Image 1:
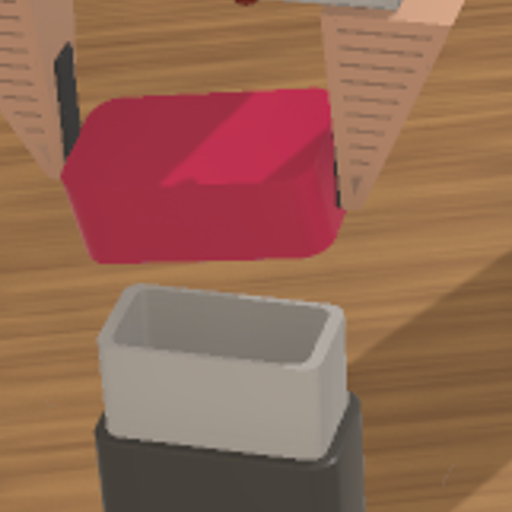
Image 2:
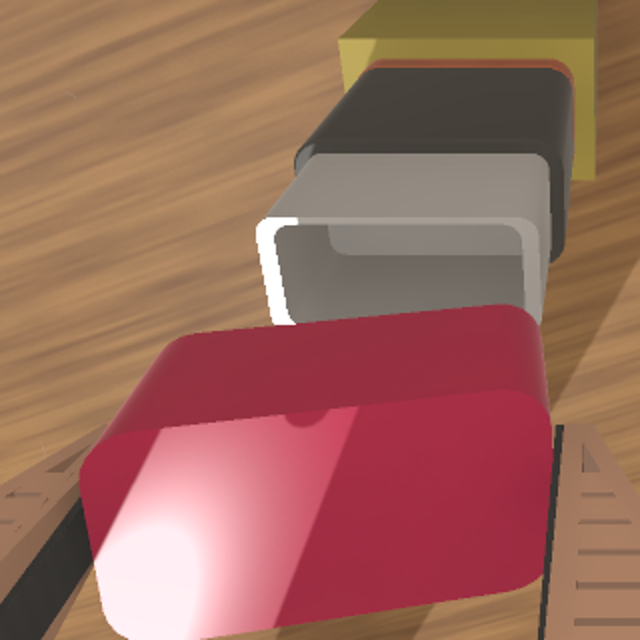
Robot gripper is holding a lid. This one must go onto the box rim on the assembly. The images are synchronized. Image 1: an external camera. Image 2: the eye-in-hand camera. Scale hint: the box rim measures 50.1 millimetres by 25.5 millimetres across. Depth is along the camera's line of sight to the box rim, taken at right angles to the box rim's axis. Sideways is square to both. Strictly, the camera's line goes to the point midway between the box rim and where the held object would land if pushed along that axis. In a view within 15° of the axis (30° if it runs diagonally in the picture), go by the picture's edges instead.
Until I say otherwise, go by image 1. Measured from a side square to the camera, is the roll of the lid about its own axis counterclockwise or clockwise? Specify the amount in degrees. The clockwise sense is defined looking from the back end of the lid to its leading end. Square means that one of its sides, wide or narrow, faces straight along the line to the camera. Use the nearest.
26° clockwise
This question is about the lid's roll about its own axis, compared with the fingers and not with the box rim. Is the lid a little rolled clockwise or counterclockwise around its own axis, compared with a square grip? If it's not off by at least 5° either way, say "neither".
neither
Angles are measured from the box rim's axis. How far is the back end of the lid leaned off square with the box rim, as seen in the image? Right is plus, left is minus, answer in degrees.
-11°
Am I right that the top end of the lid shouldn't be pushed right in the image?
No
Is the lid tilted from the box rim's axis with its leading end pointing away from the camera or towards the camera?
away
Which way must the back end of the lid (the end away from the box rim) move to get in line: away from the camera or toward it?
Away from the camera
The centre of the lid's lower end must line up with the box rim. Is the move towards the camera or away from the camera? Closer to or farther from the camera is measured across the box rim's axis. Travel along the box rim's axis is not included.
towards
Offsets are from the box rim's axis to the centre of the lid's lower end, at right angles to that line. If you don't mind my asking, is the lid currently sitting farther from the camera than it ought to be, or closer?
farther
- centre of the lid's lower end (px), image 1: (222, 215)
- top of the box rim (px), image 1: (220, 326)
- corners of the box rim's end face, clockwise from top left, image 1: (128, 281), (347, 306), (317, 372), (92, 345)
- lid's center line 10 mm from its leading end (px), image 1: (210, 177)
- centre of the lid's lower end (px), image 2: (360, 408)
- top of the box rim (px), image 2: (402, 277)
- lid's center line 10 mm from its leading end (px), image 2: (347, 458)
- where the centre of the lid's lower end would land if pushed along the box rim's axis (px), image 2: (402, 301)
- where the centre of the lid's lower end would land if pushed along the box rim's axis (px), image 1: (229, 313)
